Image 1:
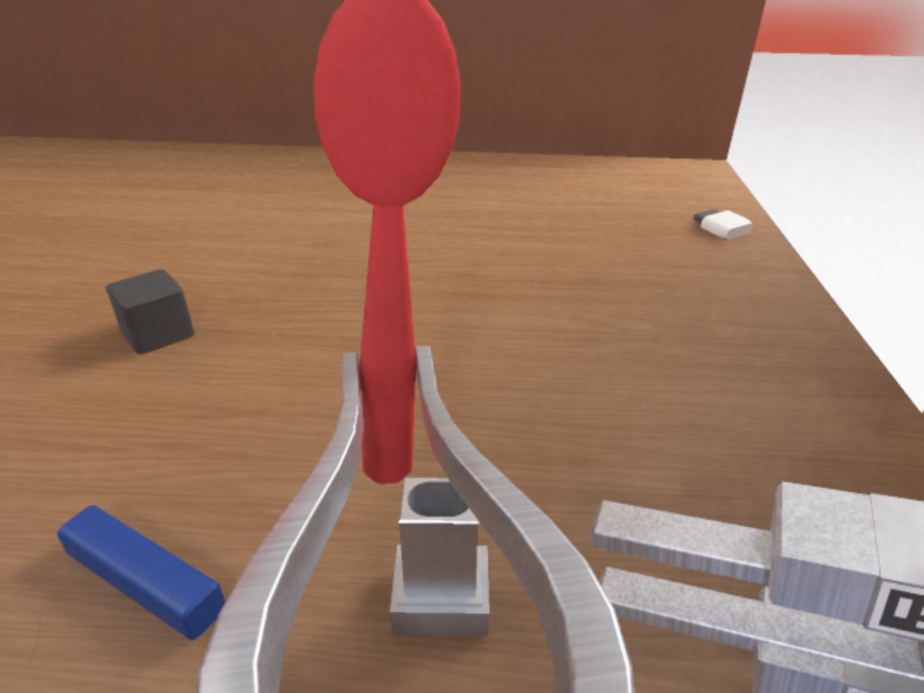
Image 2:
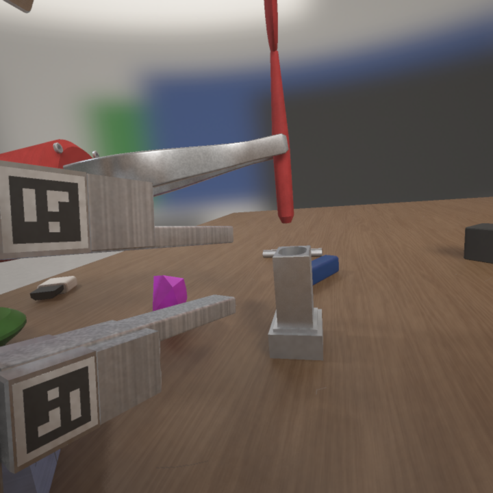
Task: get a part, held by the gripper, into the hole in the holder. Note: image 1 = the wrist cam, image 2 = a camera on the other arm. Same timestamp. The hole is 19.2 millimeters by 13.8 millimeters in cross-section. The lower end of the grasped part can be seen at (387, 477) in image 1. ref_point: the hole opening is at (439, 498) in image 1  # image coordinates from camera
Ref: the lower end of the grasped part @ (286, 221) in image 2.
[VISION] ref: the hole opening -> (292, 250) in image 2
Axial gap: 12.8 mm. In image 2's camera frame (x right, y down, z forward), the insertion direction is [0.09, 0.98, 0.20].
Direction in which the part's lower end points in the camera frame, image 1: [-0.07, 0.82, 0.57]
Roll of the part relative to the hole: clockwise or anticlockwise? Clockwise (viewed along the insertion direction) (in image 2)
Anticlockwise
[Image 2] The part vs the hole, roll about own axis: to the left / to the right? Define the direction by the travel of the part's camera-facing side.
Right
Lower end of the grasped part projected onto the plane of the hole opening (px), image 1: (390, 508)
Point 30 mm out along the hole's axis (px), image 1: (438, 422)
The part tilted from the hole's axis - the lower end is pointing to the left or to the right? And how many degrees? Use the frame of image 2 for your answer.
0°
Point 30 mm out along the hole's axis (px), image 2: (288, 190)
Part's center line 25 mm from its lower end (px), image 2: (282, 174)
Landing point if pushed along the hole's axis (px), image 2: (287, 245)
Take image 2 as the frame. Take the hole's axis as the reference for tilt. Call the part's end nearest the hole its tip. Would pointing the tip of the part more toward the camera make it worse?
No
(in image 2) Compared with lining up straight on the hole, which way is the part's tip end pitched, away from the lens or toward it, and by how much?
Away from the lens, 3°
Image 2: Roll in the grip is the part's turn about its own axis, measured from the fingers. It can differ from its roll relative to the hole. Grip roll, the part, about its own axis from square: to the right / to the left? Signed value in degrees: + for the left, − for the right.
0
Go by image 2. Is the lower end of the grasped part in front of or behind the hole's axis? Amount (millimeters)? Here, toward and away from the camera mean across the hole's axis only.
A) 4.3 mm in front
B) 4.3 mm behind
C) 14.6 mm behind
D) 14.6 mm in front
C
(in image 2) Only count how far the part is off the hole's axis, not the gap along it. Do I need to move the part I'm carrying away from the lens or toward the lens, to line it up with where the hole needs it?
I need to move it toward the lens.
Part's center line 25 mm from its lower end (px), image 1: (387, 409)
